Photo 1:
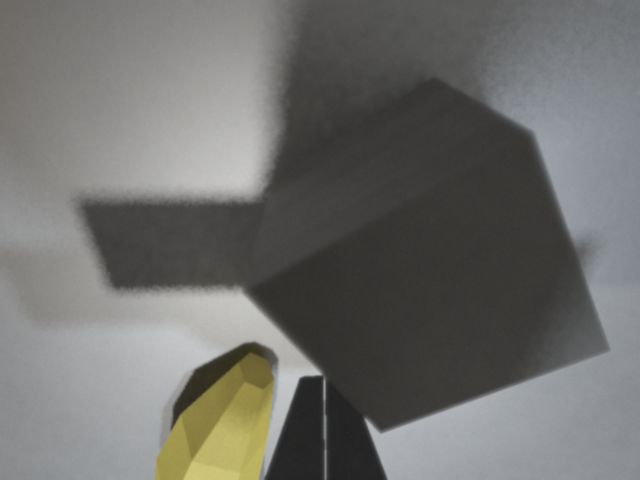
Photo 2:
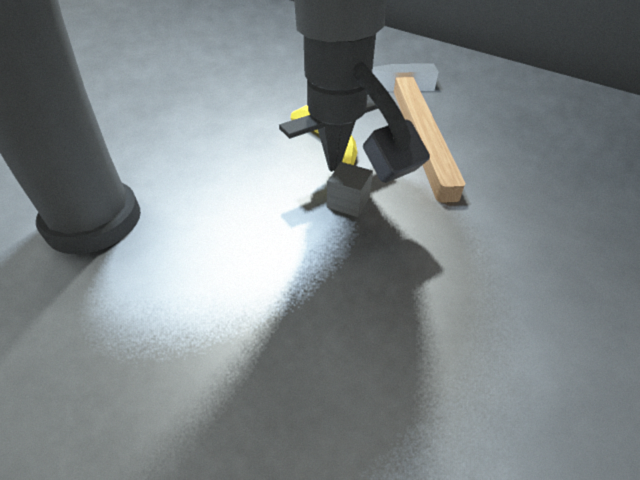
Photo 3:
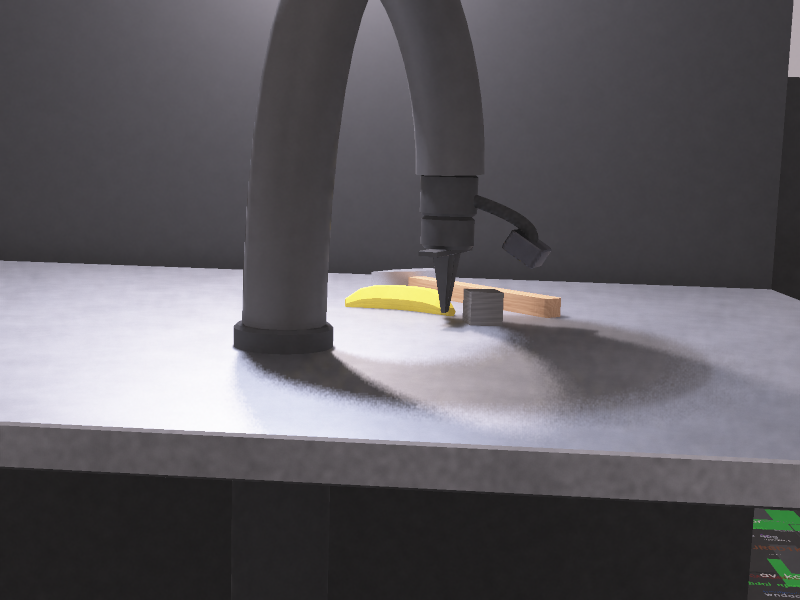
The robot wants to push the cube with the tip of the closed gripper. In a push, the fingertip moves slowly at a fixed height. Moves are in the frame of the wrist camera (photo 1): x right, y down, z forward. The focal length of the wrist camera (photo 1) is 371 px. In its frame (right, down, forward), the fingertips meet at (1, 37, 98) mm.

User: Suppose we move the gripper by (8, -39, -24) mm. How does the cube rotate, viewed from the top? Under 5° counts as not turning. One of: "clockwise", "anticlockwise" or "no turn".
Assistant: no turn
